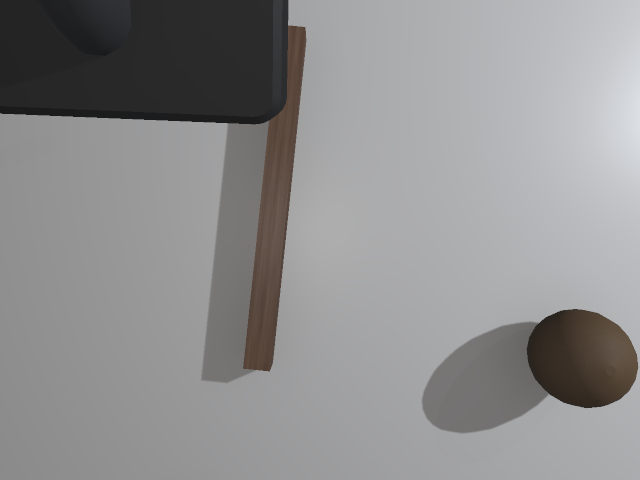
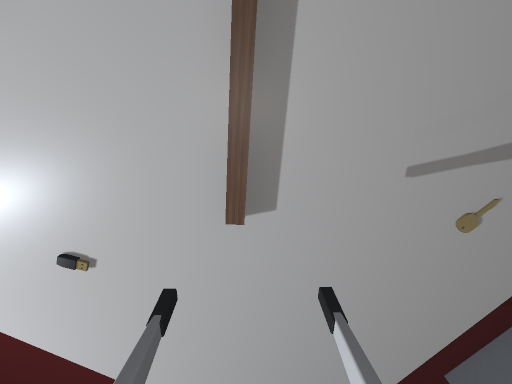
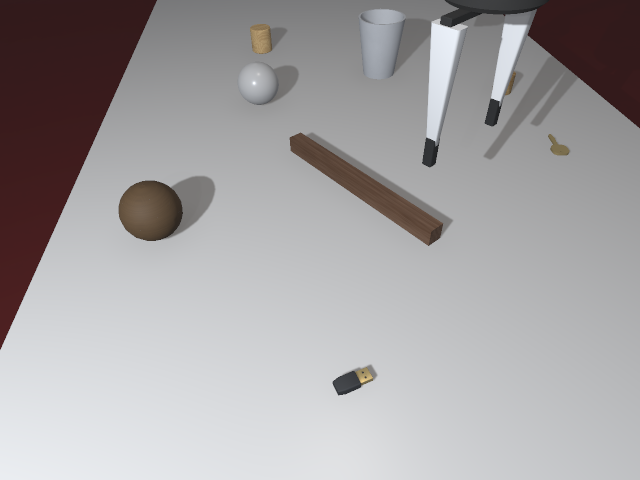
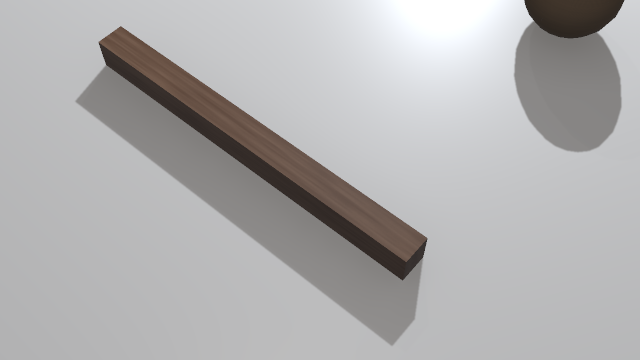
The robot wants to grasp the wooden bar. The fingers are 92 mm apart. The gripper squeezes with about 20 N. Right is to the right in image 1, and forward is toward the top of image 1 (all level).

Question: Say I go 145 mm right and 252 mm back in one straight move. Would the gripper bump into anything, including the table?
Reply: No
